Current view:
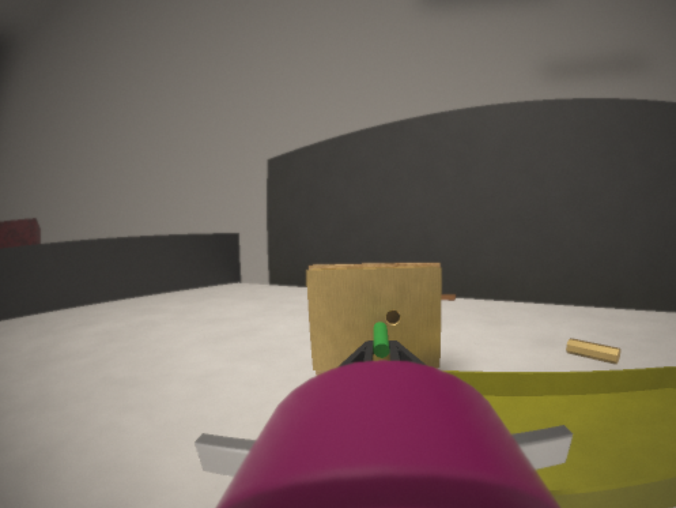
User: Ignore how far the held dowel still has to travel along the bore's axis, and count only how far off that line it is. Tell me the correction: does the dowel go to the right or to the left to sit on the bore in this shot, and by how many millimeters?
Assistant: To the right, 8 millimeters

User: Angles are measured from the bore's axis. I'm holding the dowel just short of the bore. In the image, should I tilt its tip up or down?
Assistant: Down

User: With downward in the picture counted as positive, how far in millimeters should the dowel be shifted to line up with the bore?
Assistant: -6 mm
